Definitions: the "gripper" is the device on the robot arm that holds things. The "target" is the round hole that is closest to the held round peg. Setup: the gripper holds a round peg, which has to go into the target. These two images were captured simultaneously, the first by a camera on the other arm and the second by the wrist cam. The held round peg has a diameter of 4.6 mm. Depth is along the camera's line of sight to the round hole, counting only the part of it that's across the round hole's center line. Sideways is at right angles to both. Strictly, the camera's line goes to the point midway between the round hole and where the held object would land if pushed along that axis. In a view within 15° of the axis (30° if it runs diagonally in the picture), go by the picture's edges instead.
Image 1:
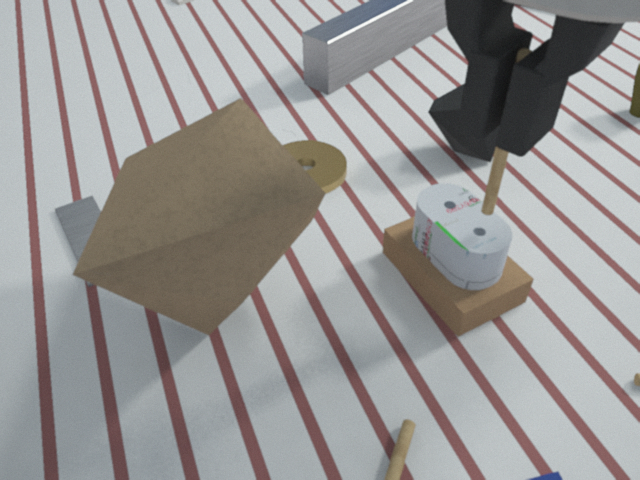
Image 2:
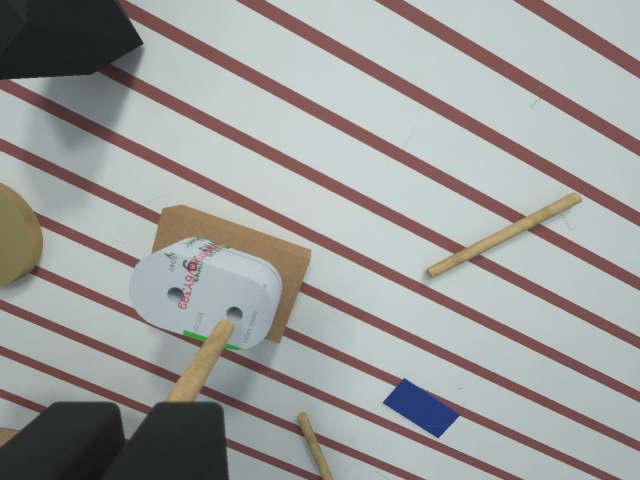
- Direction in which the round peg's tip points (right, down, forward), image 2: [0.00, -0.21, 0.98]
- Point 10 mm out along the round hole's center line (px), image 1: (484, 212)
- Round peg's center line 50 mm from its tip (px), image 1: (516, 91)
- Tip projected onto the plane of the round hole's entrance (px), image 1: (482, 230)
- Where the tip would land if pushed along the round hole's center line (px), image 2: (236, 310)

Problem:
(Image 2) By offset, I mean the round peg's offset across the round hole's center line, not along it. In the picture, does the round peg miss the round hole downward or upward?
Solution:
It misses upward in the picture.

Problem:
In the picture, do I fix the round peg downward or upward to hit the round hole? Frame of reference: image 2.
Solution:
Fix it downward in the picture.
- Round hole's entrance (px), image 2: (234, 314)
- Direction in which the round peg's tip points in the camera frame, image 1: [0.02, 0.71, 0.70]
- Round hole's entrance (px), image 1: (479, 231)
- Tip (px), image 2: (226, 326)
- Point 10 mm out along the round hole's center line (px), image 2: (223, 331)
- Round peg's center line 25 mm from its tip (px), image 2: (184, 393)
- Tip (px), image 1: (487, 211)

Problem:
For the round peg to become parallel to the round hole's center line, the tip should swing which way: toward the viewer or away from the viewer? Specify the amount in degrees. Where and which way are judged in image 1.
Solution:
0°
